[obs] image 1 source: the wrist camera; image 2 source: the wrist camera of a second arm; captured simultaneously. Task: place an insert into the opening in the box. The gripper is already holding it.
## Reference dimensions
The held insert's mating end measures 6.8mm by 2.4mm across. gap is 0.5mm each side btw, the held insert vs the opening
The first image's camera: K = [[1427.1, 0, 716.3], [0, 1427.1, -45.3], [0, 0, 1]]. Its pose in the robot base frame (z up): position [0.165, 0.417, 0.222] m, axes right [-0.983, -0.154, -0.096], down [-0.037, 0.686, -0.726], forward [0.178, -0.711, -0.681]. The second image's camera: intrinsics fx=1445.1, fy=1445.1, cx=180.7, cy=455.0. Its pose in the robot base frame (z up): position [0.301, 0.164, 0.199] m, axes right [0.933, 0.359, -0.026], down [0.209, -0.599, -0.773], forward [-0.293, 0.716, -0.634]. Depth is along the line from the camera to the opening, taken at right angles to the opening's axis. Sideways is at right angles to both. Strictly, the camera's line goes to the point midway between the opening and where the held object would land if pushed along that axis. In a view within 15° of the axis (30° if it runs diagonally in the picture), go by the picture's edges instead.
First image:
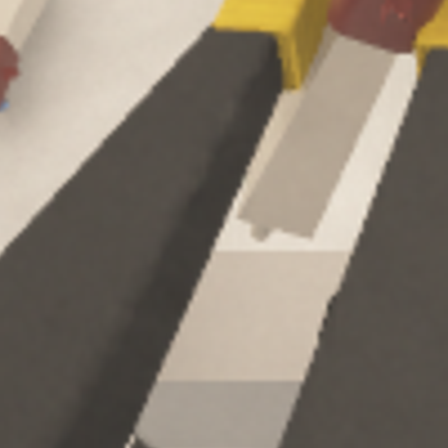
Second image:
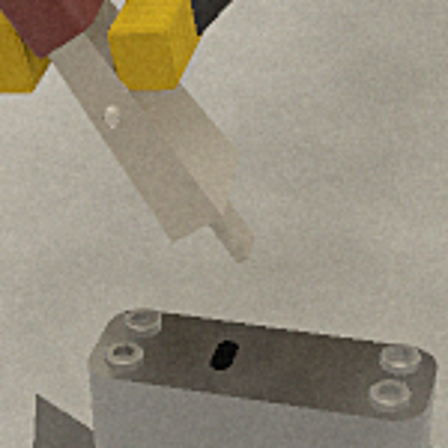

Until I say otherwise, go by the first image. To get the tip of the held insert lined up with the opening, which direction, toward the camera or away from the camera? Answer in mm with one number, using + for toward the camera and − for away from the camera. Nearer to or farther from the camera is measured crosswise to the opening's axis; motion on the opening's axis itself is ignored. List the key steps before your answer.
The first image: tip at (263, 218), opening at (337, 316)
The second image: tip at (246, 249), opening at (224, 355)
Let g be the gap along the axis, d the offset away from the first image's camera, and s the offset to the right in the first image
s ≈ -2.4 mm
In the first image it looks 13.9 mm out along the axis: 0.62 g + 0.79 d + 0.01 s = 13.9
In the second image it looks 14.8 mm out along the axis: 0.81 g - 0.54 d - 0.21 s = 14.8
Solving: g = 19.3 mm, d = 2.5 mm
=> 2.5

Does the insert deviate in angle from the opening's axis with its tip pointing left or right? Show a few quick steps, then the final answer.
Tip at (263, 218)
30 mm back along its center line: (349, 53)
If it were straight, that would be at (170, 39)
The difference has a component of 152.7 px right
At about 10.27 px/mm, that's 152.7 / 10.27 = 14.9 mm
Its tail end leans asin(14.9 / 30) = 30° that way, so its tip points left
=> left

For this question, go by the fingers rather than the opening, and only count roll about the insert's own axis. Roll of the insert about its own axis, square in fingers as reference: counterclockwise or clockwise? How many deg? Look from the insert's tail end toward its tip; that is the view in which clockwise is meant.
7° counterclockwise
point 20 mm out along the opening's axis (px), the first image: (288, 219)
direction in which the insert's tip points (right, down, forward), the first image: [-0.48, 0.67, 0.57]
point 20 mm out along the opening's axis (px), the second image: (223, 239)
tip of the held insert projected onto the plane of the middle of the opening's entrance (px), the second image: (245, 361)
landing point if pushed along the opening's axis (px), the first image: (311, 311)
